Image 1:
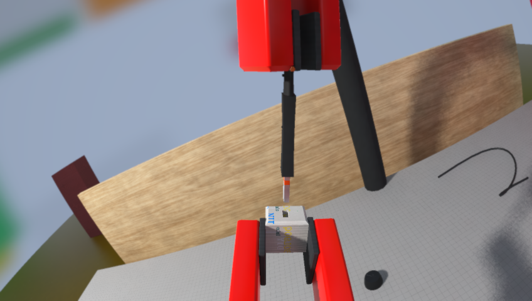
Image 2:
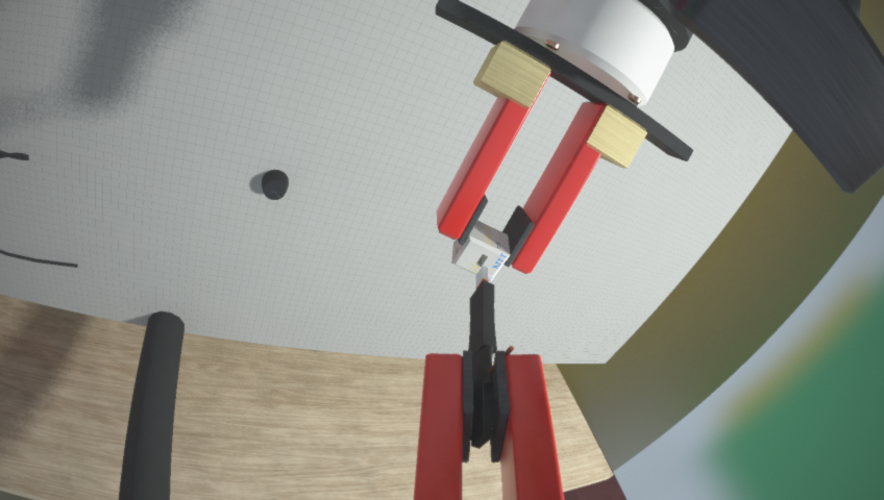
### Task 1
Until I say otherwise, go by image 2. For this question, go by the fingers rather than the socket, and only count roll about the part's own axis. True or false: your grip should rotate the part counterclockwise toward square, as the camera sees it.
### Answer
True
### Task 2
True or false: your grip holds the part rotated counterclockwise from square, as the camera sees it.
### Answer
False
